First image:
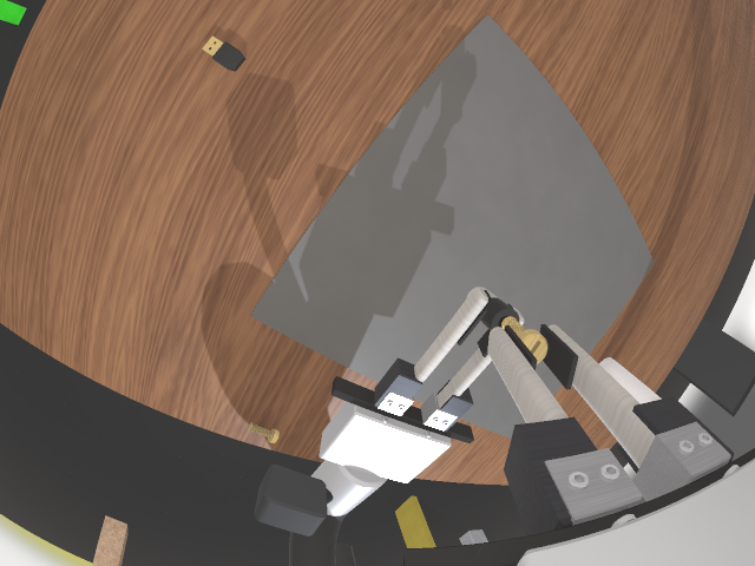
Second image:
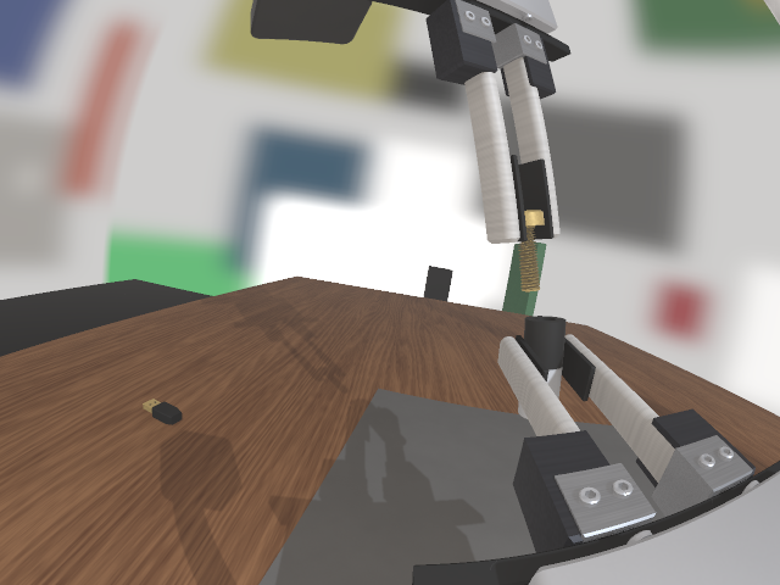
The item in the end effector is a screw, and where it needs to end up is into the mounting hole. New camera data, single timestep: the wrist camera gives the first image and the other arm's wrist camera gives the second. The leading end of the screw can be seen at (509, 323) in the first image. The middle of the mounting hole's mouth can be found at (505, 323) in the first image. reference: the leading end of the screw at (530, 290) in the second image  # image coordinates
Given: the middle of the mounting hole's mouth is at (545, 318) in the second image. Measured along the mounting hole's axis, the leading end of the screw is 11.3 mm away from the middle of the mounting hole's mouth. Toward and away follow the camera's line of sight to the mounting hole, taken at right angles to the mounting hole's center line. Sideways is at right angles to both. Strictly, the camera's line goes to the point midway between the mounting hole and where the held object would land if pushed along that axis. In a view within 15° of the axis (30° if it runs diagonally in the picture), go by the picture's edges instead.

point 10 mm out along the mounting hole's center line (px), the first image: (514, 331)
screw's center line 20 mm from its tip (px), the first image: (523, 340)
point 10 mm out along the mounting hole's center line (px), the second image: (546, 293)
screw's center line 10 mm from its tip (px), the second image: (529, 264)
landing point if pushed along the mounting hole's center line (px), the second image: (529, 318)
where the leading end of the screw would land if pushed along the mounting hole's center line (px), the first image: (499, 315)

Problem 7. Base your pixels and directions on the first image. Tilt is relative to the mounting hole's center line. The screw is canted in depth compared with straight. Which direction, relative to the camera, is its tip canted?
Away from the camera

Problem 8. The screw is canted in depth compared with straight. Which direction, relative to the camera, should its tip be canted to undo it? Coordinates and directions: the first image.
Toward the camera

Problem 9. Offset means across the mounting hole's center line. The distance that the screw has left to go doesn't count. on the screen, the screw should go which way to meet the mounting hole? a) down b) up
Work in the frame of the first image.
a

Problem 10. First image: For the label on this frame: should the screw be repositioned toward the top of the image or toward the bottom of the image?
Bottom

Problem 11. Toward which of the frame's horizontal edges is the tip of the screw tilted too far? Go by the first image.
Toward the top edge

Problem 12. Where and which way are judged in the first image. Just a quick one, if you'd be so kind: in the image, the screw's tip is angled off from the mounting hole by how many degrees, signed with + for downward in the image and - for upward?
-4.3°

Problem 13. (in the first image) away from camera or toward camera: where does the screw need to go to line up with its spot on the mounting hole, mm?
away from camera, 6.4 mm

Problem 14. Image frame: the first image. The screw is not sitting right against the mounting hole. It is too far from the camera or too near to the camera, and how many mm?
Too near to the camera, by 6.4 mm.

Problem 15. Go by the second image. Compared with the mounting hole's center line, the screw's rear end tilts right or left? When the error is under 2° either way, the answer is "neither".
left

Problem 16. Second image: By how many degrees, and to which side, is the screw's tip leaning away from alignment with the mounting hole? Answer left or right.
4.9 degrees, right

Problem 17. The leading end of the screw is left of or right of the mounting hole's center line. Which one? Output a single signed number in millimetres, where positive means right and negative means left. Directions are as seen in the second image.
-6.4
